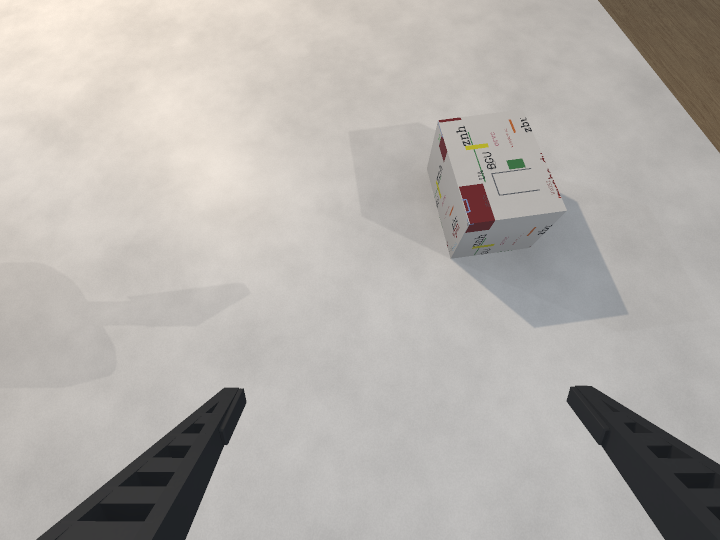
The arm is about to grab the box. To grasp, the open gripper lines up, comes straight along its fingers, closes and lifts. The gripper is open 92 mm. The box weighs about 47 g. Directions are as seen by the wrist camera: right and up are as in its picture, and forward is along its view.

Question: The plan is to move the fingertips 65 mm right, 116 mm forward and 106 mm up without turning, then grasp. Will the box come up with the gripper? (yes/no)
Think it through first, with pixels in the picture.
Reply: Open fingertips: (409, 161) and (554, 158)
Their height above the table: 33 mm
Way in: clear.
The fingers overlap it by 21 mm from their tips.
Width at the pads: 55 mm
Once gripped, the pads press on it about 5° from head-on.
Weight: about 47 g
Center of mass: (485, 186)
The pads can hold that.
Answer: yes
